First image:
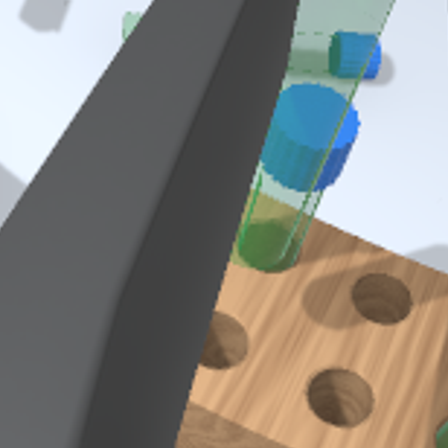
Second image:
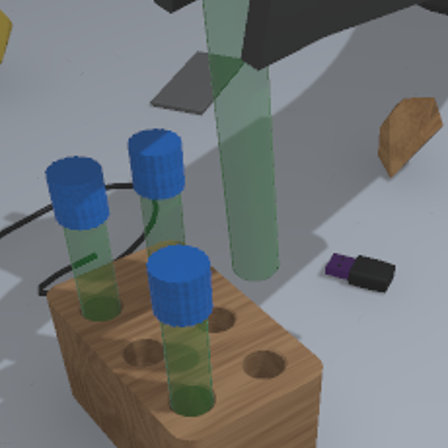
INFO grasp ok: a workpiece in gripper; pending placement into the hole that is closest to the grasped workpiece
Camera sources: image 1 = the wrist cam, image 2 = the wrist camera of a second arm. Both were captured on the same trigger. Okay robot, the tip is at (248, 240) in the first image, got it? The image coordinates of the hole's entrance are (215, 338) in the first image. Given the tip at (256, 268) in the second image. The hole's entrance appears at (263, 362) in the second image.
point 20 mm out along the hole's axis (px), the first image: (228, 298)
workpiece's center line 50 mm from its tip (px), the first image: (320, 53)
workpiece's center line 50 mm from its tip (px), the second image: (241, 95)
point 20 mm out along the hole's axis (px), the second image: (263, 314)
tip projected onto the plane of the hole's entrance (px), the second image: (256, 367)
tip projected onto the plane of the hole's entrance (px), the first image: (220, 326)
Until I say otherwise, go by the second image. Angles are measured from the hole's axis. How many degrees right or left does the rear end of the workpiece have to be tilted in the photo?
4° right.
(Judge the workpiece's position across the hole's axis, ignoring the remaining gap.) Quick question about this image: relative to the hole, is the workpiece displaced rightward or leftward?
It's displaced leftward.
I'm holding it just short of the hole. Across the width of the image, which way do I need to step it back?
To the right.
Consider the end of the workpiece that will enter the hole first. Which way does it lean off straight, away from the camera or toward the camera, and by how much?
Away from the camera, 2°
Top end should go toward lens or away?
away
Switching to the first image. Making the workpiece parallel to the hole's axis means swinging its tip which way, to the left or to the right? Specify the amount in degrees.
right, 1°
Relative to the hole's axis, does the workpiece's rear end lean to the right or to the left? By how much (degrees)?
right, 1°
